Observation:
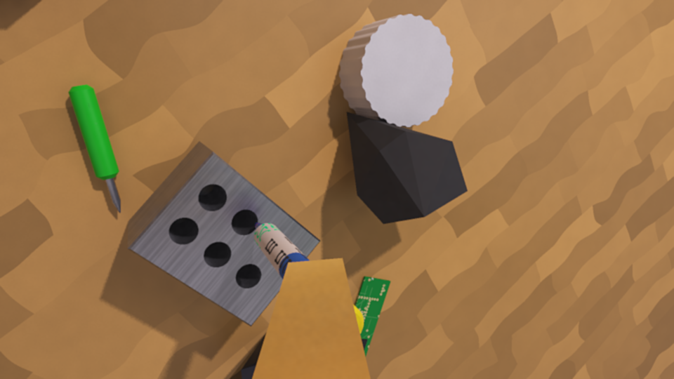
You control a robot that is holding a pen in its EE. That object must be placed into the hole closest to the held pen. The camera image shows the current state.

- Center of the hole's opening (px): (244, 222)
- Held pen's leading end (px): (256, 223)
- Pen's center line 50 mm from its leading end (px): (286, 258)
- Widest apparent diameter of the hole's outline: 27 px
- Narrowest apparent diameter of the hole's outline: 25 px
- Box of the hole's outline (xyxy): [231, 209, 258, 235]
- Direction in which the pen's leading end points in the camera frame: [-0.38, -0.18, 0.91]
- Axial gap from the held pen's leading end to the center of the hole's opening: 0.2 mm
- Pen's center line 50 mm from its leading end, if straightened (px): (292, 262)
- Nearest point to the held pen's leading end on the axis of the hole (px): (245, 222)
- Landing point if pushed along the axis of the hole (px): (256, 223)

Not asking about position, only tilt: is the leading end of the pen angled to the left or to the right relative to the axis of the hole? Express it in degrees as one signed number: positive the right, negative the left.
2

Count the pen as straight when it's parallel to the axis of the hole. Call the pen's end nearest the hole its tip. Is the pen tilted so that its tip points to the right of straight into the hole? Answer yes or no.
yes

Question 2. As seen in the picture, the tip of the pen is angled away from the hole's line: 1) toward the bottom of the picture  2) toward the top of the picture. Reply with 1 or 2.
1

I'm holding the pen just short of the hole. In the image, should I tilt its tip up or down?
Up

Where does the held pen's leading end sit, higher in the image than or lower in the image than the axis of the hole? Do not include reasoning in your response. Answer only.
Lower

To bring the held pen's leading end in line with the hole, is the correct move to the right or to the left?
Left

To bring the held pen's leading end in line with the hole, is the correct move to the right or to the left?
Left
